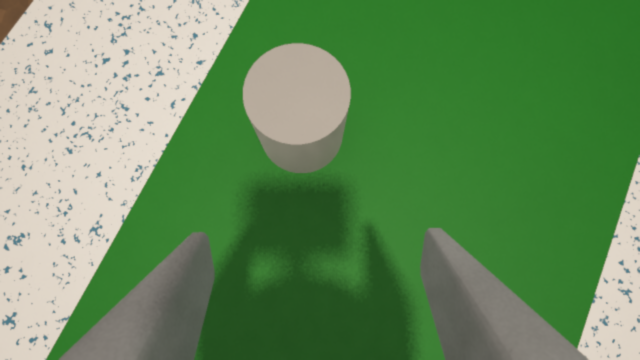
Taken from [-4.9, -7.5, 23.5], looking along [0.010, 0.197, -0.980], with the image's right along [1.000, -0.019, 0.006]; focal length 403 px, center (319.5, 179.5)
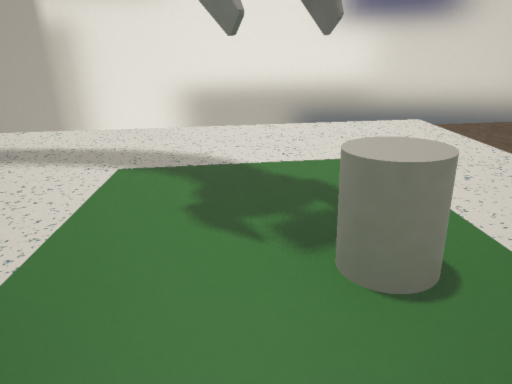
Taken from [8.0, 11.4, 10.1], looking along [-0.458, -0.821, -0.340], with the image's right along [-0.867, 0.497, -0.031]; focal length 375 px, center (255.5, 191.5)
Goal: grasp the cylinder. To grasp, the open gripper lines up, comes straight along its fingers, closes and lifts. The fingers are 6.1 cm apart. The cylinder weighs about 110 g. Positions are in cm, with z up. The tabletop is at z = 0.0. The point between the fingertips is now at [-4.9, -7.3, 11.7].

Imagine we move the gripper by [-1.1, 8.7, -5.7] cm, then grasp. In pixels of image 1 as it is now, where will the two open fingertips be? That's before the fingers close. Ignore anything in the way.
[225, 68] and [355, 66]

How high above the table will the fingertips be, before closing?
6.0 cm

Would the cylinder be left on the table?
No.
